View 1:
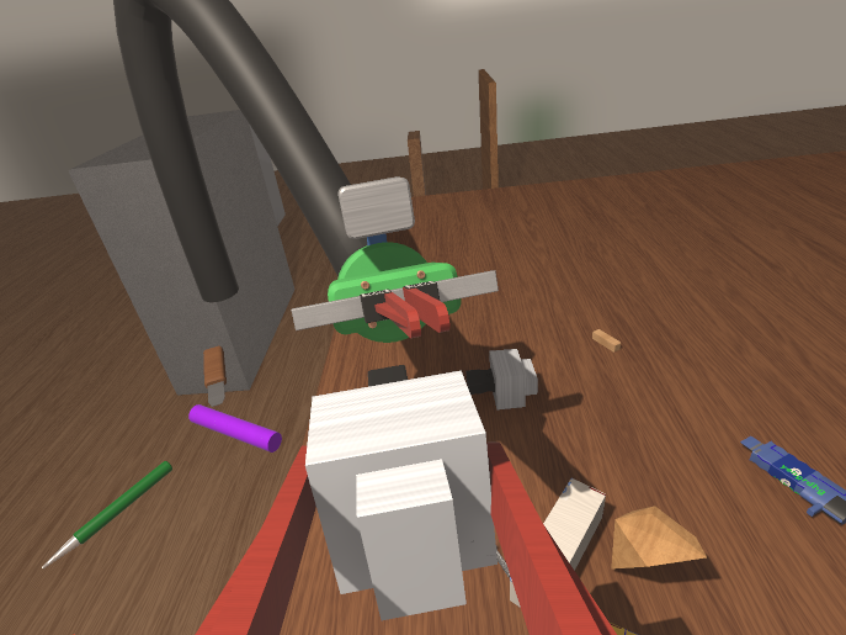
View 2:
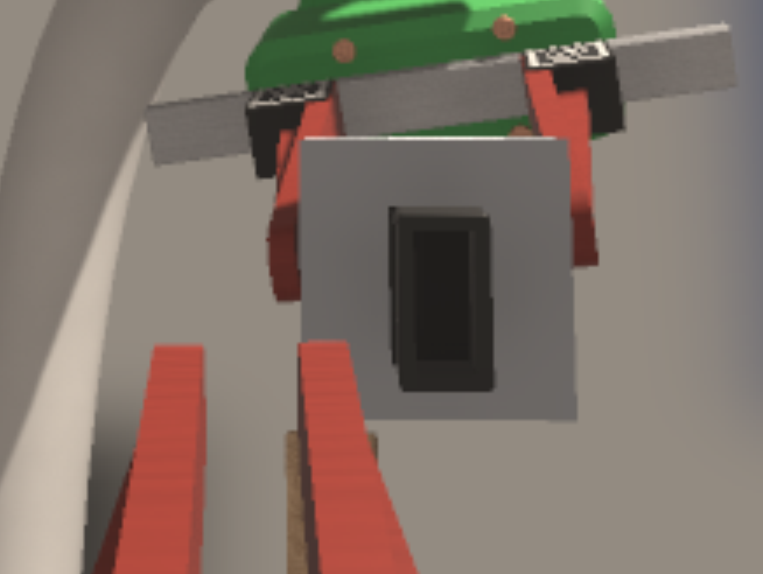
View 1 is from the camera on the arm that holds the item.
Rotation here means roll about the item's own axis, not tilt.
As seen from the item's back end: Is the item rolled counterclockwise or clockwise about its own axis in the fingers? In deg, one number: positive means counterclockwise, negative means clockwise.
7
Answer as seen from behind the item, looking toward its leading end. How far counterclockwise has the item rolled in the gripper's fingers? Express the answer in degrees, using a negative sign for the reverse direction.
7
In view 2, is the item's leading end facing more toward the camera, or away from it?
toward
